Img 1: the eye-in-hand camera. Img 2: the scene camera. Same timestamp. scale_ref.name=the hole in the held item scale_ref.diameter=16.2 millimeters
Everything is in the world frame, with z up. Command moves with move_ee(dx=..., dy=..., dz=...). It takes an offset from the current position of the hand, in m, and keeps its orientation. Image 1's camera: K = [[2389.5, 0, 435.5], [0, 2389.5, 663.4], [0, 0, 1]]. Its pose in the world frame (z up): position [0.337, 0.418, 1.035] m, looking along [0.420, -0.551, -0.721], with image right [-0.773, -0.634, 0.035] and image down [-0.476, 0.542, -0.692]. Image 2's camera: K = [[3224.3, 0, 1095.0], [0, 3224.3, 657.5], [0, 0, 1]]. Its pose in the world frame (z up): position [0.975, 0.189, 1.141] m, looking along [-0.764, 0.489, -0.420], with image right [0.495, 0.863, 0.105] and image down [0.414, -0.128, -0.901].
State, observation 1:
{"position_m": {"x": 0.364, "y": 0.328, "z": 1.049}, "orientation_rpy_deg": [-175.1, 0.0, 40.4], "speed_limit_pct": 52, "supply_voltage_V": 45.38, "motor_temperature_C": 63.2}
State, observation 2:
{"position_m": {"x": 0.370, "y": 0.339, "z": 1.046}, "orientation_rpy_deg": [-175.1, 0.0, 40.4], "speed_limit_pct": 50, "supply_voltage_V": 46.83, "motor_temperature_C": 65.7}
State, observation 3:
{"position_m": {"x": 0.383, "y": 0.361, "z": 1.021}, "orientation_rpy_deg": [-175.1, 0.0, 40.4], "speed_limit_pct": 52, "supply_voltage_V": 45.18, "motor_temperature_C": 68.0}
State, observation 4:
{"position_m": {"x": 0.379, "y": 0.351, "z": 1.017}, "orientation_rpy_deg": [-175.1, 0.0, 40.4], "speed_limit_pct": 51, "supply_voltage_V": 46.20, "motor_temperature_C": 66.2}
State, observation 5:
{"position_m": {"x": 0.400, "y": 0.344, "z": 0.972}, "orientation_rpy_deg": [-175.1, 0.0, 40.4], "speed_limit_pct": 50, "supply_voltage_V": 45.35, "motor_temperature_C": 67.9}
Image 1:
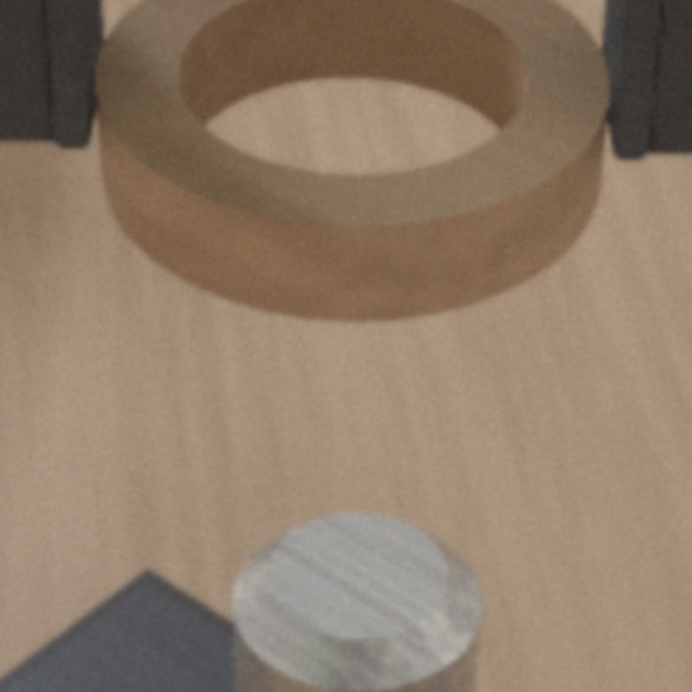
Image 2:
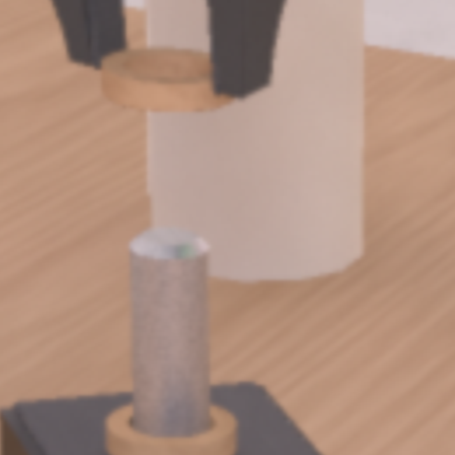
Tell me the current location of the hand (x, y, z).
{"x": 0.400, "y": 0.344, "z": 0.972}

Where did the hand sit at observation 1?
{"x": 0.364, "y": 0.328, "z": 1.049}
